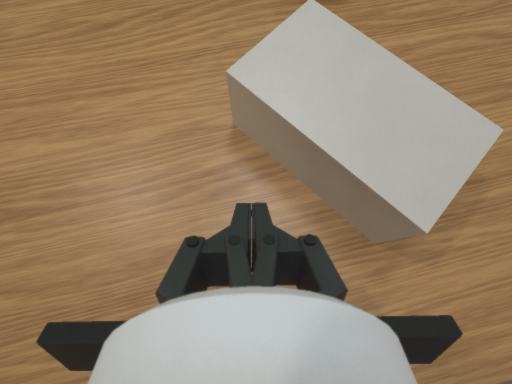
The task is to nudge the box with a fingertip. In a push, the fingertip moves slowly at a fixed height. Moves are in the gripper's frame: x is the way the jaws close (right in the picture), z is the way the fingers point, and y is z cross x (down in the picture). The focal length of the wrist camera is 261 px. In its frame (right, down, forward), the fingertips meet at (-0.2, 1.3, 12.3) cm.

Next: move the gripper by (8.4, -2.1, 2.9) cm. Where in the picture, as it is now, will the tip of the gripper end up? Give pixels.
(414, 148)

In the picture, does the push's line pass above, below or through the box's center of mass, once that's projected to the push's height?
Below it

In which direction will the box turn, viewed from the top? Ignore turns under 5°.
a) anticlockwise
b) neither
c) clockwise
a

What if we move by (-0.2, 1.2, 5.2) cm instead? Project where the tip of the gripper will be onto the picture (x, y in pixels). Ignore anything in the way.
(248, 177)

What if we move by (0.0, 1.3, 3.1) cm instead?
(251, 199)
